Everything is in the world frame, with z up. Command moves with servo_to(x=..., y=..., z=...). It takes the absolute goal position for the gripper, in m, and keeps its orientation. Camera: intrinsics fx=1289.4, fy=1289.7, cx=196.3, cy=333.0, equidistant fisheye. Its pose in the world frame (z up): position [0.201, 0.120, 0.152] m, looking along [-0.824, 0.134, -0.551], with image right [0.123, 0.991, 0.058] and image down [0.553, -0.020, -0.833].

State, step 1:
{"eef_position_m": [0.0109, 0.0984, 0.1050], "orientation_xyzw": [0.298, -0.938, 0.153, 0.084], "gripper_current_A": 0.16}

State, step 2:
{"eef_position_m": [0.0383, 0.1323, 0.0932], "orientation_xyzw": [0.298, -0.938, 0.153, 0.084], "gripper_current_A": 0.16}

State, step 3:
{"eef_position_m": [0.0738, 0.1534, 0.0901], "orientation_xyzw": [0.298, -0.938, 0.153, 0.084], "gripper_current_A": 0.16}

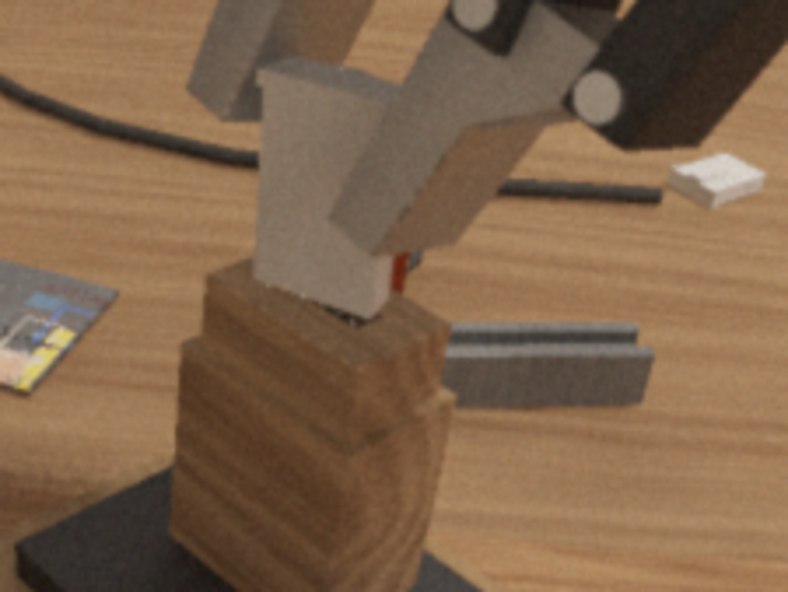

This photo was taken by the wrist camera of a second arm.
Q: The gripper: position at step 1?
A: [0.0109, 0.0984, 0.1050]

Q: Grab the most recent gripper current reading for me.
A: 0.16 A

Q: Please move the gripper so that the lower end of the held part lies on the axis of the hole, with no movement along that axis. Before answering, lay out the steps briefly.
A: Now at [0.0738, 0.1534, 0.0901]
Move by [-0.0190, 0.0064, 0.0000]
x: 0.0738 - 0.0190 = 0.0548
y: 0.1534 + 0.0064 = 0.1598
z: 0.0901 + 0.0000 = 0.0901
Answer: servo_to(x=0.0548, y=0.1598, z=0.0901)
